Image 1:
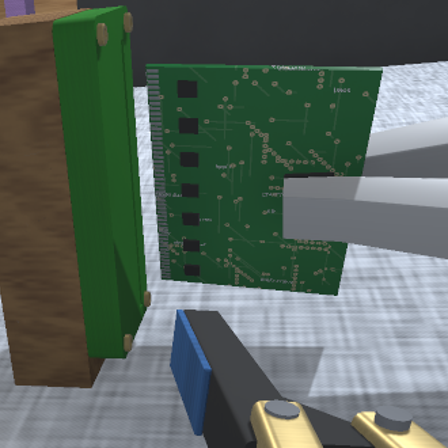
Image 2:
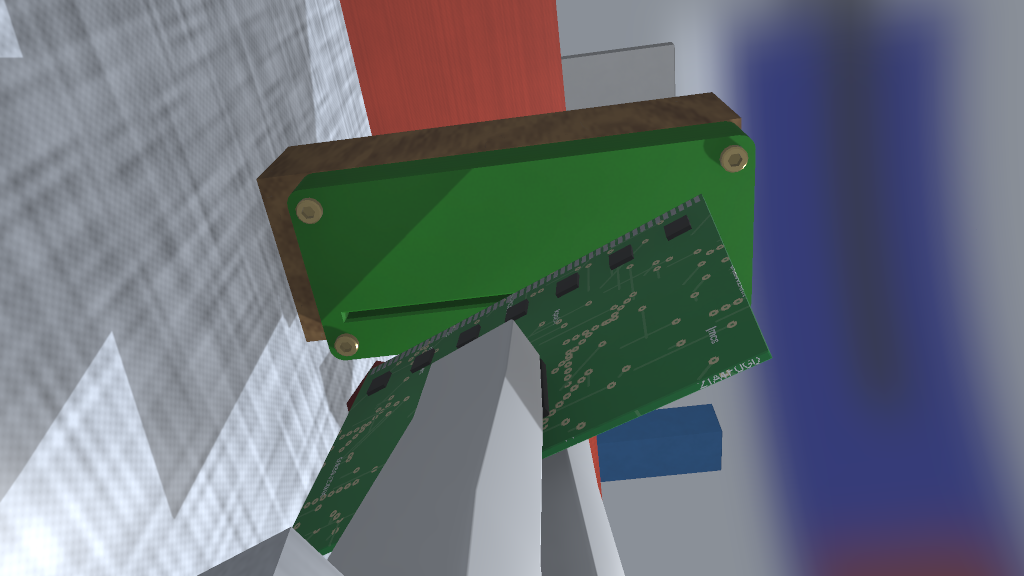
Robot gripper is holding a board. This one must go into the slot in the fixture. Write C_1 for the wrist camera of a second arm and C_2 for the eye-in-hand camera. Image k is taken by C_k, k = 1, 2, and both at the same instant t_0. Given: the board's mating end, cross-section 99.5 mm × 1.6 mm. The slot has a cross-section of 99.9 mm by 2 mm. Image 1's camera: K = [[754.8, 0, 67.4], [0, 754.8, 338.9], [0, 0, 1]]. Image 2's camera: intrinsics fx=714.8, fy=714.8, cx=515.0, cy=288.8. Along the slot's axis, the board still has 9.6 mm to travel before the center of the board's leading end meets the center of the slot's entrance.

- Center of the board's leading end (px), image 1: (154, 186)
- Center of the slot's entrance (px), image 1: (132, 183)
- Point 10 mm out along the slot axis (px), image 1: (158, 182)
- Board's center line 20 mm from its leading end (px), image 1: (209, 189)
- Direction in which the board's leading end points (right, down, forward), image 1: [-0.96, -0.11, 0.27]
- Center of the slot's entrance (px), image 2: (525, 296)
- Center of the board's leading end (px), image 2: (523, 291)
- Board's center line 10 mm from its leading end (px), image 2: (519, 309)
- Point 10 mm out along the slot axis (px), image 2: (525, 314)
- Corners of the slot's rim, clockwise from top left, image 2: (351, 313), (702, 273), (702, 279), (353, 319)
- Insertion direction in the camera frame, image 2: [0.00, -0.46, 0.89]
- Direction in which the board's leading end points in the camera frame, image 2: [0.09, -0.45, 0.89]
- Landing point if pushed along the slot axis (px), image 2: (522, 274)
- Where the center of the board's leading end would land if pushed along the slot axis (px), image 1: (128, 187)
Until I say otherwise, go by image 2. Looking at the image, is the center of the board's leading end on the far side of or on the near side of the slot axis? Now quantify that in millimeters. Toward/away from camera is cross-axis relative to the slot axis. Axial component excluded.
6.7 mm to the near side
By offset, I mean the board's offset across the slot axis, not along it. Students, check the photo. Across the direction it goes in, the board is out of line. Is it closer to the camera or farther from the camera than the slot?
Closer
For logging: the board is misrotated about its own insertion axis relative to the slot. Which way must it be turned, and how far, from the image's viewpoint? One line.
clockwise 25 degrees
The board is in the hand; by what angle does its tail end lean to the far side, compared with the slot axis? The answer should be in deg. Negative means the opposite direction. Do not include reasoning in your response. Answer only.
-1
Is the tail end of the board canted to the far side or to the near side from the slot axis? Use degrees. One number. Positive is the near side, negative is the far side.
1
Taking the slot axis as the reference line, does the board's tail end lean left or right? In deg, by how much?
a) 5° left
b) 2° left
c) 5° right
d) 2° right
a
